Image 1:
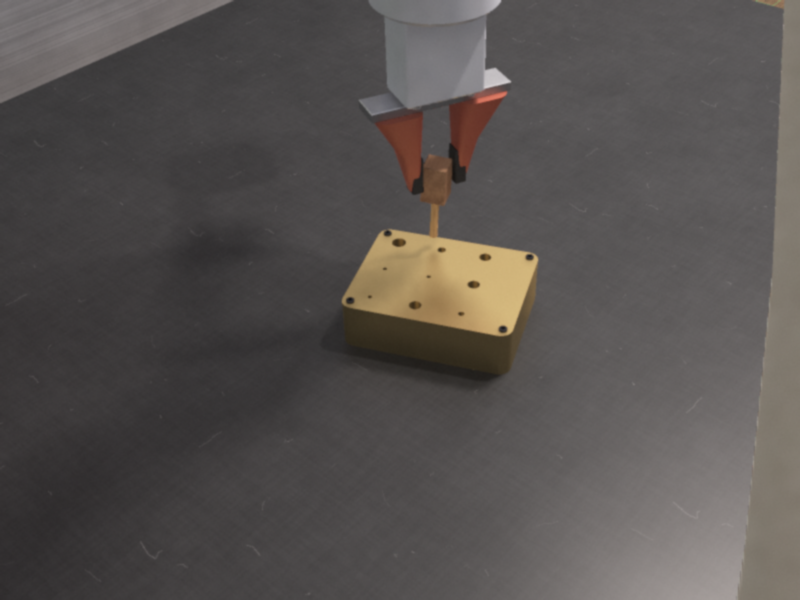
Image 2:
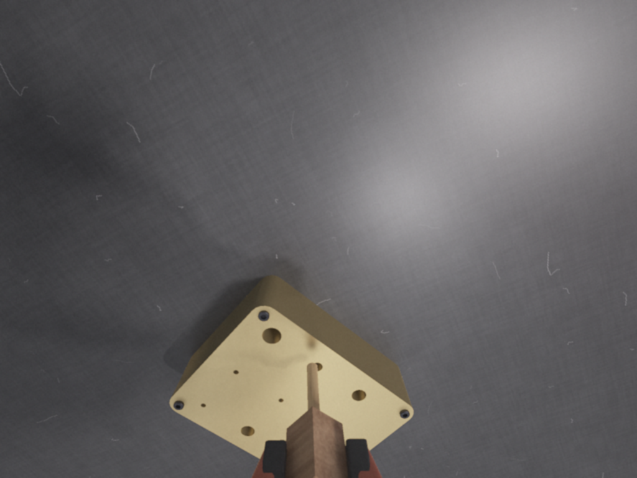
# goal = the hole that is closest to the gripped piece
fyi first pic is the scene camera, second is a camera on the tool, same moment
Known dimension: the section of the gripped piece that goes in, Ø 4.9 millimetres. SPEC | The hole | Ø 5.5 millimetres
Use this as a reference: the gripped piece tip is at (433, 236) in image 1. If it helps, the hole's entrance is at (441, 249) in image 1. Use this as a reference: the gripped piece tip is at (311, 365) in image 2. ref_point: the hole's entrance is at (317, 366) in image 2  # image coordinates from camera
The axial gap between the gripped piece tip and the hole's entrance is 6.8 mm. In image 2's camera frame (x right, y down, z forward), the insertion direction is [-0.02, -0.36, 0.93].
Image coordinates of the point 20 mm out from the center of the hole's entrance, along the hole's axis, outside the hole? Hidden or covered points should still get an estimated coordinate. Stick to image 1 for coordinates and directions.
(441, 224)
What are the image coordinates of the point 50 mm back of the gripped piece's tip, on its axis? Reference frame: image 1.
(436, 170)
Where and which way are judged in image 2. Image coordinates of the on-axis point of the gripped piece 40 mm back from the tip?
(315, 449)
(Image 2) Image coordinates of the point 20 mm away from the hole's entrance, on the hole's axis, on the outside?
(317, 399)
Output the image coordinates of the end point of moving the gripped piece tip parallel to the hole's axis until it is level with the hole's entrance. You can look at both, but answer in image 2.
(312, 355)
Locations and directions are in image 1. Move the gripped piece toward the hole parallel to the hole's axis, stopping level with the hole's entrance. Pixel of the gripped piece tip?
(433, 245)
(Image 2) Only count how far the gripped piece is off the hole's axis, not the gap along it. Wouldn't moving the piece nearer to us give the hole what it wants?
No
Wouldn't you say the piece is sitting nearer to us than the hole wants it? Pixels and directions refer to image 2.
Yes
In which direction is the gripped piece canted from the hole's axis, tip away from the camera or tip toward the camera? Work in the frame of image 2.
toward
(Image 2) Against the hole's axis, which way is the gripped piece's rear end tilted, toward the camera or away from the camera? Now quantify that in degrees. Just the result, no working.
away, 2.7 degrees
